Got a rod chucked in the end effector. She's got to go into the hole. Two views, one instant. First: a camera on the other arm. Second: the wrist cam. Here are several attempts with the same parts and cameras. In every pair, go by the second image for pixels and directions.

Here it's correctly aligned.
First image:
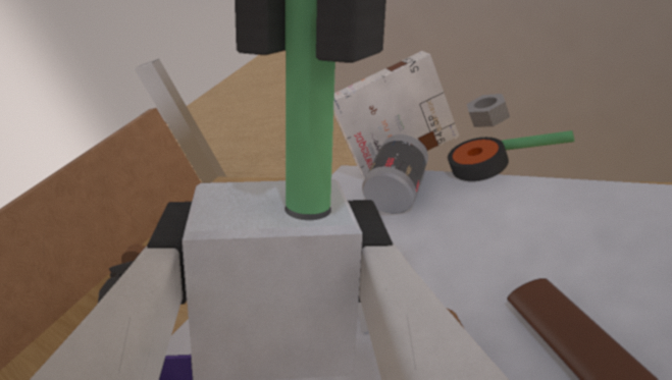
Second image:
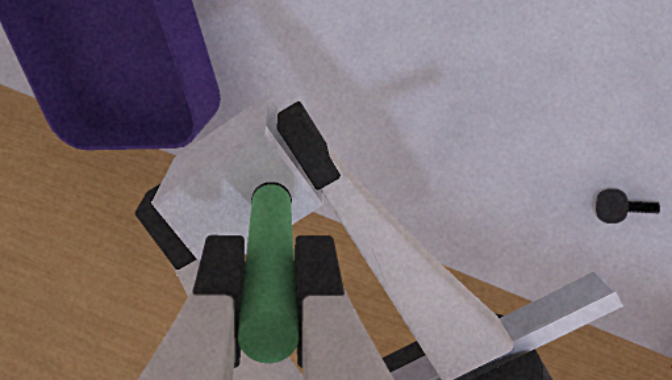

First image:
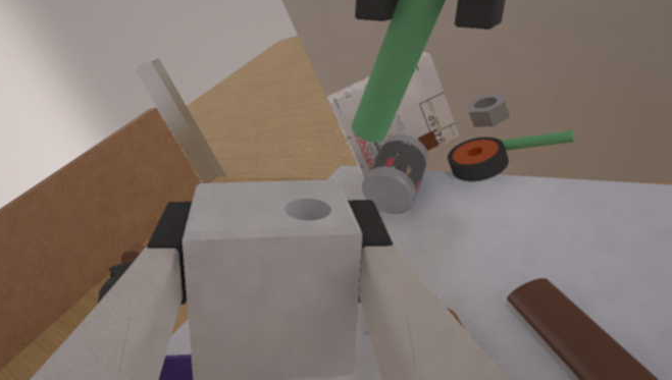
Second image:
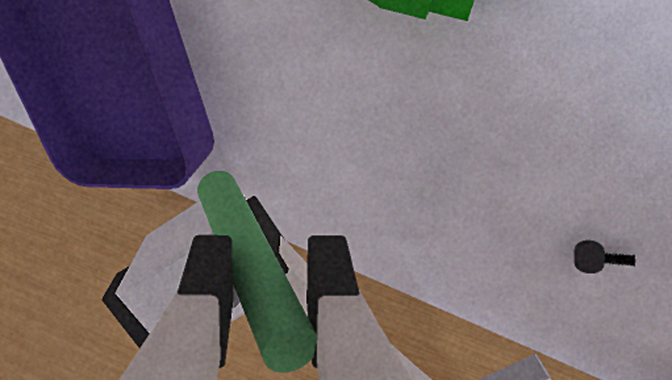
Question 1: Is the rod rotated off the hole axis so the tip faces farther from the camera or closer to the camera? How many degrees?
3° closer

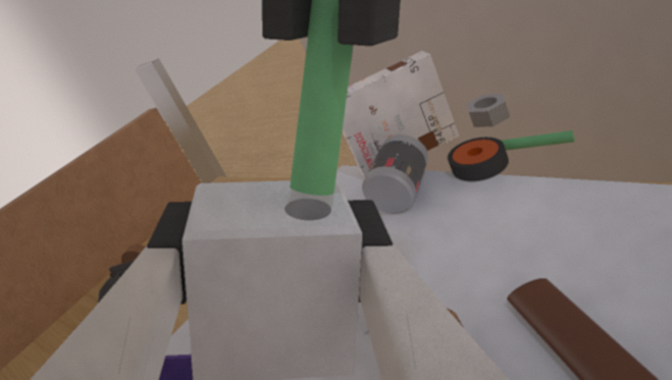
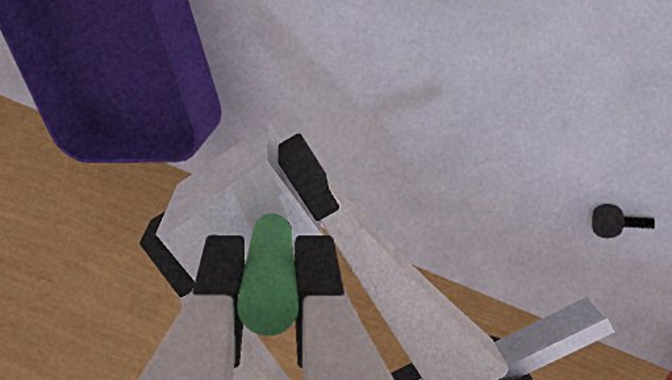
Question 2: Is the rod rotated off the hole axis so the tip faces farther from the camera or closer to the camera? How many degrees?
14° farther

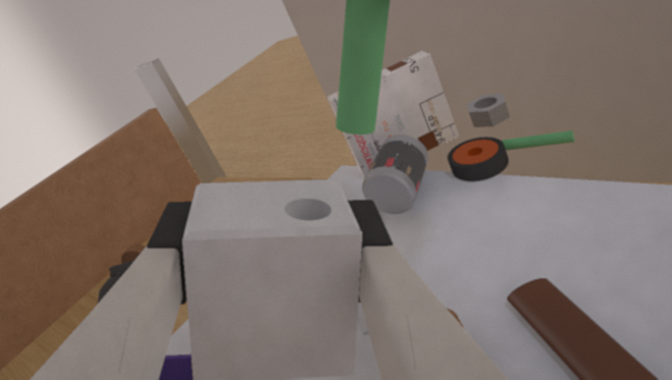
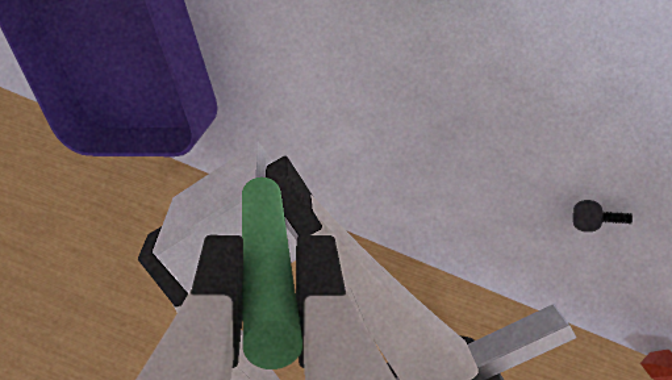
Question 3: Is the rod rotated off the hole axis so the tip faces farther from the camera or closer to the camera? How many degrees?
1° closer

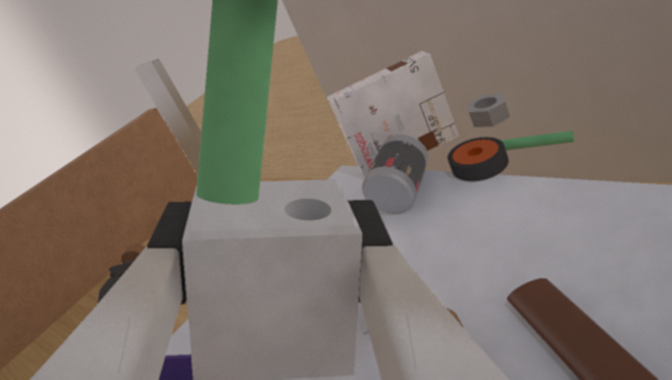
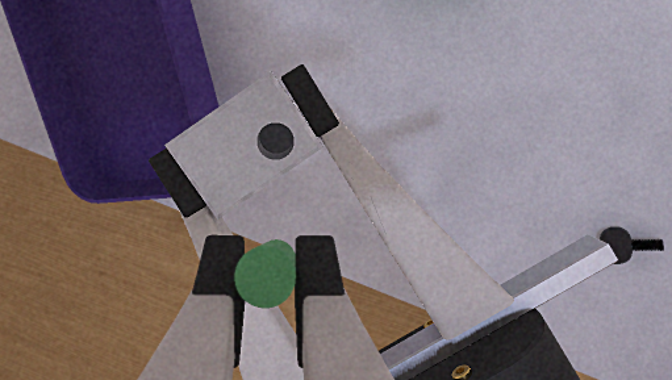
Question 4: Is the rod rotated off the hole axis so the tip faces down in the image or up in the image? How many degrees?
13° down
